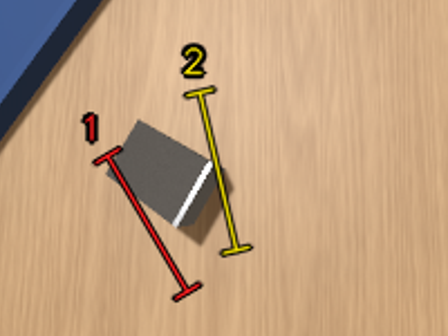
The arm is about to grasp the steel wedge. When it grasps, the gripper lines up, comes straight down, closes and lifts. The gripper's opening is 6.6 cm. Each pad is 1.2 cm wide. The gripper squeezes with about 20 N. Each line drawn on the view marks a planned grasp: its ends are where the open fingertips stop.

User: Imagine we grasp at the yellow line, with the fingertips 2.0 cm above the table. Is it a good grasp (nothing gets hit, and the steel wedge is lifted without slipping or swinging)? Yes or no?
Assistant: No
